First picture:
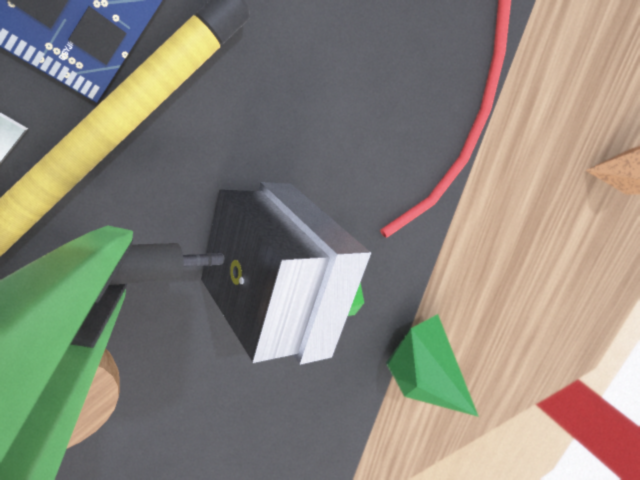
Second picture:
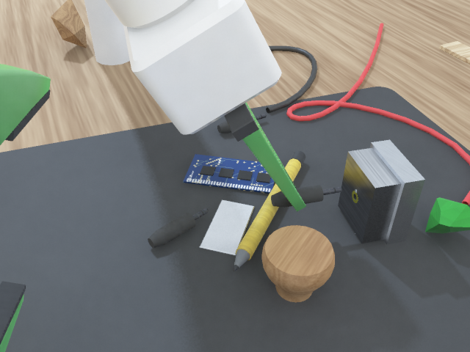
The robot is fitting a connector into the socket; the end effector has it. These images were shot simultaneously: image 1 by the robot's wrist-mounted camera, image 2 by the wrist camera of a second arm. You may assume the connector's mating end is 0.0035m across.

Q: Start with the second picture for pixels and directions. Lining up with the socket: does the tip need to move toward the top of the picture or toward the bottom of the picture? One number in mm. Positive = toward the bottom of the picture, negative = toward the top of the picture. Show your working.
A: Tip at (341, 189), socket at (355, 196)
Gap along the axis ≈ 6.7 mm
Pushed straight in, it lands at (350, 187)
Its miss has a component of 9.6 px toward the top of the picture
Scale that way ≈ 1.59 px/mm
Offset = 9.6 / 1.59 = 6.0 mm
Final answer: 6.0
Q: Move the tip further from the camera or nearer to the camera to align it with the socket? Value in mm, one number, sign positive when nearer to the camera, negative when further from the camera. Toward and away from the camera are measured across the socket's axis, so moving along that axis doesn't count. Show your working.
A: The second picture: tip at (341, 189), socket at (355, 196)
The first picture: tip at (222, 258), socket at (235, 272)
Let g be the gap along the axis, d the offset away from the second picture's camera, and s the offset downward in the second picture
s ≈ -6.1 mm
In the second picture it looks 7.6 mm out along the axis: 0.91 g + 0.42 d = 7.6
In the first picture it looks -4.4 mm across the axis (down is positive): -0.99 d + 0.15 s = -4.4
Solving: g = 6.7 mm, d = 3.5 mm
Final answer: 3.5
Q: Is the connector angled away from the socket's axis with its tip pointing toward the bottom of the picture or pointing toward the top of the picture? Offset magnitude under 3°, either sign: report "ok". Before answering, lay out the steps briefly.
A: Tip at (341, 189)
30 mm back along its center line: (296, 196)
If it were straight, that would be at (296, 196)
The difference has a component of 0.0 px toward the bottom of the picture
At about 1.62 px/mm, that's 0.0 / 1.62 = 0.0 mm
Its rear end leans asin(0.0 / 30) = 0° that way
Final answer: ok
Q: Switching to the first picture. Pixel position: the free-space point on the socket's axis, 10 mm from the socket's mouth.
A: (206, 274)
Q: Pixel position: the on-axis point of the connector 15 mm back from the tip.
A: (173, 261)
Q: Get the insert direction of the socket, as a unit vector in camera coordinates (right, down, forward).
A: [0.80, -0.03, 0.59]
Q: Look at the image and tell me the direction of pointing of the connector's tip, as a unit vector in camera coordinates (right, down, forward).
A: [0.80, -0.03, 0.59]
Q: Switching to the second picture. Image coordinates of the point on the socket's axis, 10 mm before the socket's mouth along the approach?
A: (340, 199)
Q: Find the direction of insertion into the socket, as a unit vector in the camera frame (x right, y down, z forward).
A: [0.97, -0.15, 0.19]
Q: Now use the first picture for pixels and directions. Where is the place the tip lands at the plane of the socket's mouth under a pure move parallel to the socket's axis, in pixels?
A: (242, 257)
